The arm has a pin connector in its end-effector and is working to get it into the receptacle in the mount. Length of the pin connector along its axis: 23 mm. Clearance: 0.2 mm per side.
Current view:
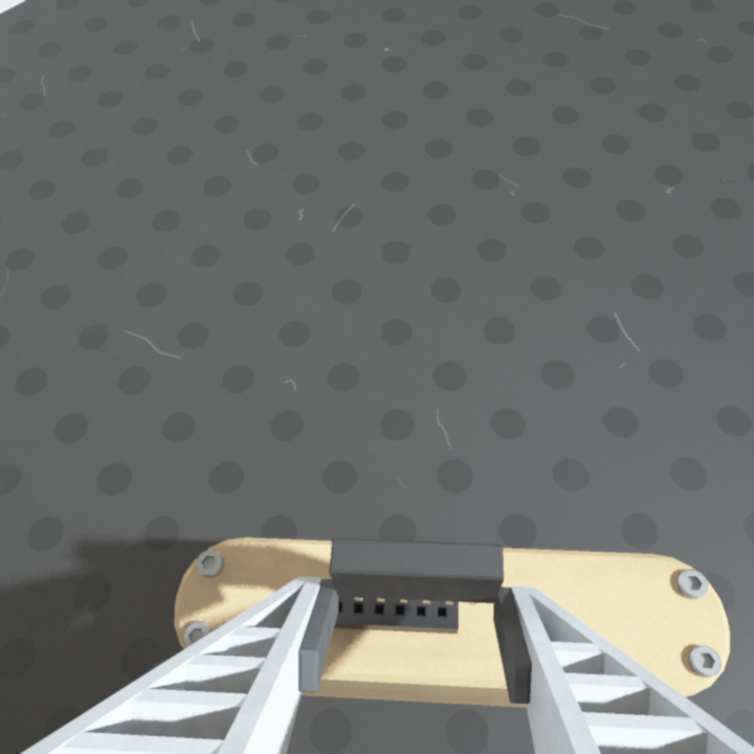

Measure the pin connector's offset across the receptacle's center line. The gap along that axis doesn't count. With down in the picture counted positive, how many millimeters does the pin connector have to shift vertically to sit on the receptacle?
-1 mm

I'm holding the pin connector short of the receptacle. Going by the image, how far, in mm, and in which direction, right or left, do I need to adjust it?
4 mm, left

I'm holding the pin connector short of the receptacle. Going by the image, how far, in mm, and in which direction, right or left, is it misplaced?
4 mm, right

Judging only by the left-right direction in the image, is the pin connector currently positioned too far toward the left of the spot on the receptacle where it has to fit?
No
